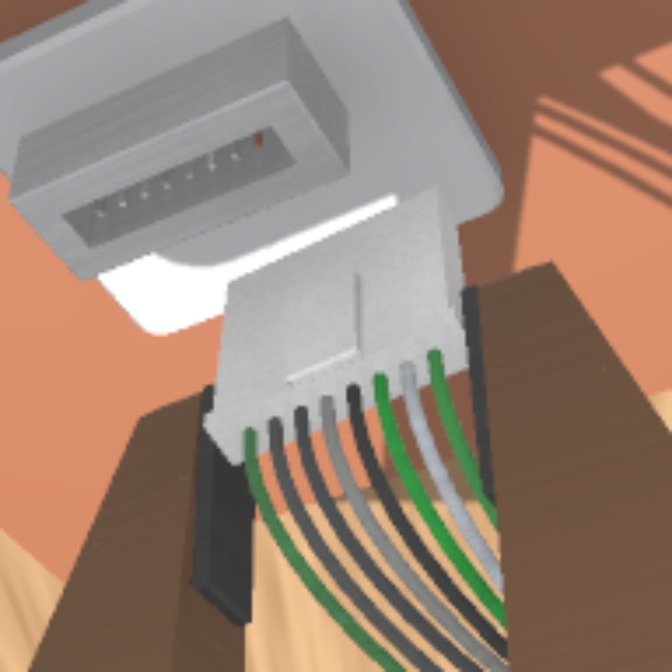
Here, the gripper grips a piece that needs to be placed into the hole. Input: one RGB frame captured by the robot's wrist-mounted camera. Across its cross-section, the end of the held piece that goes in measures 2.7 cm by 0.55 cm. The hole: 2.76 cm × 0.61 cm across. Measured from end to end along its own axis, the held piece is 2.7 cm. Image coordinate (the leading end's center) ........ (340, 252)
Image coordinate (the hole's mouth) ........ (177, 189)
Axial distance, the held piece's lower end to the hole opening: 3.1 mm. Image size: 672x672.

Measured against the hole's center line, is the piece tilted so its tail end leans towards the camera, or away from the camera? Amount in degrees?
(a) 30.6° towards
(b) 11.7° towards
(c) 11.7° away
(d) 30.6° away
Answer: b

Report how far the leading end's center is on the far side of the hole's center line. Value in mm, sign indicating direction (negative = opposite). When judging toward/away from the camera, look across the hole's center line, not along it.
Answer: 6.1

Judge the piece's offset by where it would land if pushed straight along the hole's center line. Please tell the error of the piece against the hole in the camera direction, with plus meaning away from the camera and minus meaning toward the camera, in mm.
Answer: +6.1 mm

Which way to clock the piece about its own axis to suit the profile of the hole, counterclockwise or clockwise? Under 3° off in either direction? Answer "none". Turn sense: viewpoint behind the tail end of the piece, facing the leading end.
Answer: none

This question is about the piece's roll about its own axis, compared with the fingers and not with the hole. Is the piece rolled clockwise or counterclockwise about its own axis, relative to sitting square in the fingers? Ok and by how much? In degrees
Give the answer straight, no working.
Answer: 0.4° counterclockwise

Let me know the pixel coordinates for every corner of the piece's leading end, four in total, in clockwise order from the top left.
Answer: (227, 280), (435, 184), (456, 222), (251, 315)

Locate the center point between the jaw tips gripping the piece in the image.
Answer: (353, 359)

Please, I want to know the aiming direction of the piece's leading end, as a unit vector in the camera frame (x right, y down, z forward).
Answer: [0.02, -0.58, 0.81]
